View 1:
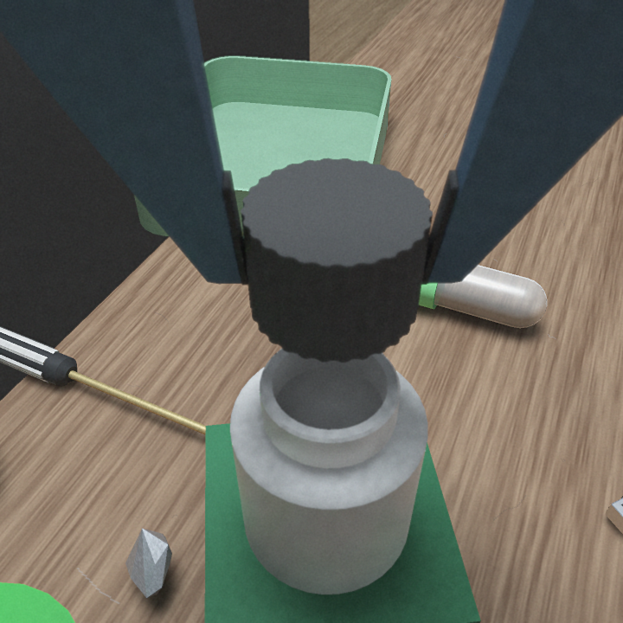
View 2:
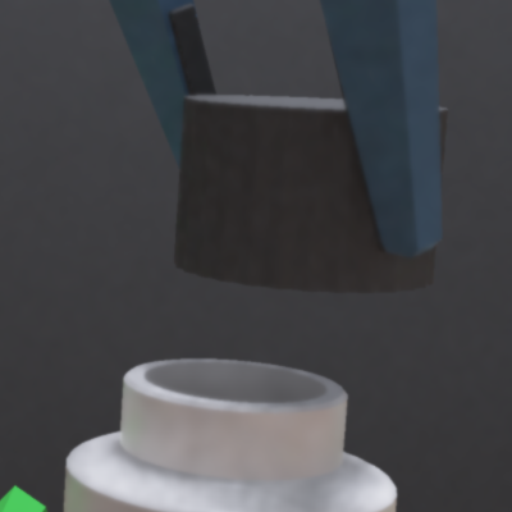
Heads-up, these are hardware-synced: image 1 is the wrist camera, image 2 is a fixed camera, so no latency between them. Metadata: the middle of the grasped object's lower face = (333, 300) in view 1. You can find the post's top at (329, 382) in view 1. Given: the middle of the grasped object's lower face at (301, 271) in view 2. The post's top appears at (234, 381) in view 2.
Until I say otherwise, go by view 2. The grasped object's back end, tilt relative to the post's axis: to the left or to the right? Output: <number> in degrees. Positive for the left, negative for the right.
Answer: 0
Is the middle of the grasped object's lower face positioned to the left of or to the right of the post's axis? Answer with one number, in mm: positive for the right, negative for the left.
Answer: 9.3
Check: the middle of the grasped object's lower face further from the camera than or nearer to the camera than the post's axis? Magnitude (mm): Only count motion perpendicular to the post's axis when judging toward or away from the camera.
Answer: 5.6 mm further
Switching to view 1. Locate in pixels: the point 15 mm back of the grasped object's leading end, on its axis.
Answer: (335, 252)
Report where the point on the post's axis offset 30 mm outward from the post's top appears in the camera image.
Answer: (332, 293)
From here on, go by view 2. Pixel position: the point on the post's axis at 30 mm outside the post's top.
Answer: (246, 198)
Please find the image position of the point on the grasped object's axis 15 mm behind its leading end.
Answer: (307, 179)
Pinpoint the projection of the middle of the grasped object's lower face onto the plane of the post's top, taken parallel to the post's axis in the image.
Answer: (293, 379)
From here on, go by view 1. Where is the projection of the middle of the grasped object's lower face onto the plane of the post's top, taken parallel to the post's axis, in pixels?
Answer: (332, 351)
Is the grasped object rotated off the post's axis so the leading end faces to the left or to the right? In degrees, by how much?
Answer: 0°
